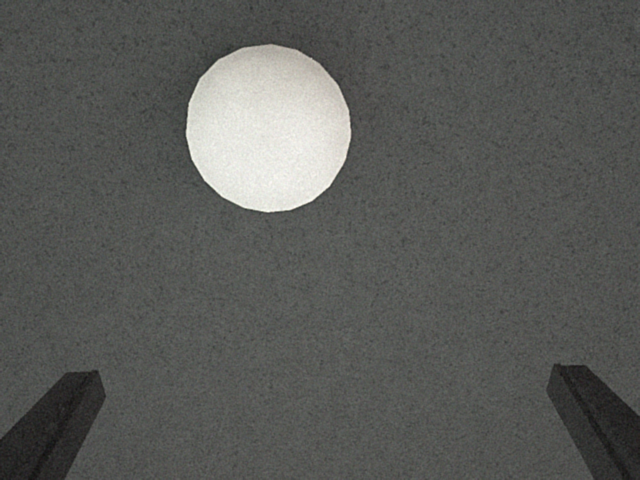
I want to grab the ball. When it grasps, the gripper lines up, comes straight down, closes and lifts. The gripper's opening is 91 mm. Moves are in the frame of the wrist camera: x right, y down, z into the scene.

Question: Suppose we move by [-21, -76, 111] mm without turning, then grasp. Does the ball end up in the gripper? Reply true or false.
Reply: true

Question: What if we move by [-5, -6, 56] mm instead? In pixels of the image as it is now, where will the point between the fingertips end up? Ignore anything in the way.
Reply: [308, 311]

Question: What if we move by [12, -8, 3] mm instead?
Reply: [380, 336]

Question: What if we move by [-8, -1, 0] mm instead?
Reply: [287, 375]

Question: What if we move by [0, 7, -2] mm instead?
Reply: [325, 419]

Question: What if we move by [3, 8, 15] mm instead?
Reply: [336, 397]

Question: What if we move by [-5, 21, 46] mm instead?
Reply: [307, 405]

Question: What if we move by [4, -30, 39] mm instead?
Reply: [339, 235]

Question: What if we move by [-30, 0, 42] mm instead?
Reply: [221, 338]
